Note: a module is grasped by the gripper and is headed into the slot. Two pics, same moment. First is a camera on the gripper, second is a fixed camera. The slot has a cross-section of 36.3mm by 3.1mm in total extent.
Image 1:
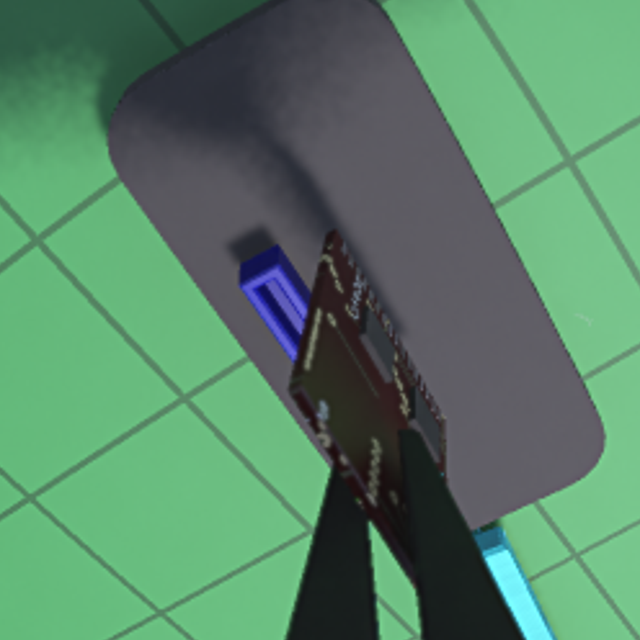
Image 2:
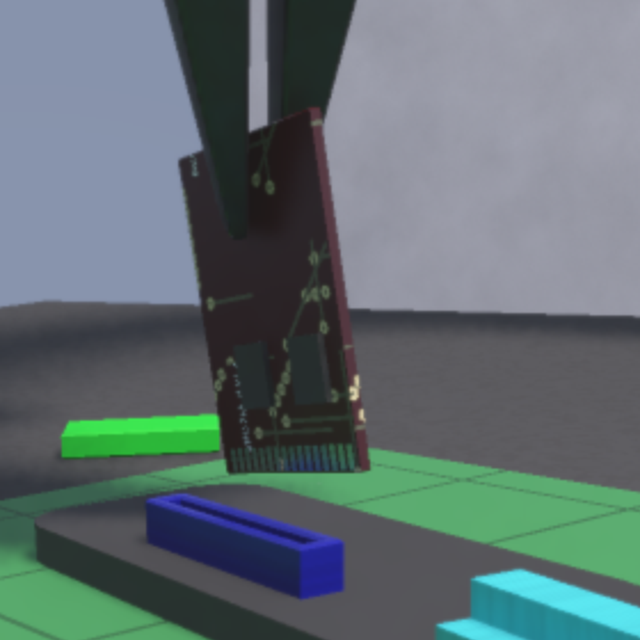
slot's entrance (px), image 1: (325, 373)
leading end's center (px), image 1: (388, 329)
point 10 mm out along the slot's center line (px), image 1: (328, 410)
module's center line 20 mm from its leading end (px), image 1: (383, 392)
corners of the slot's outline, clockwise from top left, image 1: (256, 289), (273, 280), (388, 448), (372, 456)
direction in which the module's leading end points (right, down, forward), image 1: [0.04, -0.48, 0.88]
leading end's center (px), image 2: (294, 472)
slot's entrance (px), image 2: (237, 517)
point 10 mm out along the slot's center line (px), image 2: (235, 447)
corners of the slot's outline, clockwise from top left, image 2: (162, 499), (180, 496), (323, 539), (303, 542)
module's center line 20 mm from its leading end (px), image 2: (273, 336)
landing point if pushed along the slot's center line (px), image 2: (294, 499)
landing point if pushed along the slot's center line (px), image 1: (385, 315)
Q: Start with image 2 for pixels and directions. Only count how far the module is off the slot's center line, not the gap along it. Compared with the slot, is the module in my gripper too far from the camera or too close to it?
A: It's too far from the camera.
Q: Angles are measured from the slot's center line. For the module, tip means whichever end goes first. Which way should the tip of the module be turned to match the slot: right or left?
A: Left
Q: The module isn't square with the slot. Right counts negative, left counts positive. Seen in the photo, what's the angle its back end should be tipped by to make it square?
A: -7°
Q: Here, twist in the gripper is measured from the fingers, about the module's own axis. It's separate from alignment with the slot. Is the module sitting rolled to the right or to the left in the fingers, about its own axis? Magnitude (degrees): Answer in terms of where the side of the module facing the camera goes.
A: 23° right
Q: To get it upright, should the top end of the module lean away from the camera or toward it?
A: toward
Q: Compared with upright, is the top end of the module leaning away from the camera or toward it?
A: away
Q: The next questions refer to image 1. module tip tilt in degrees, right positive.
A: 6
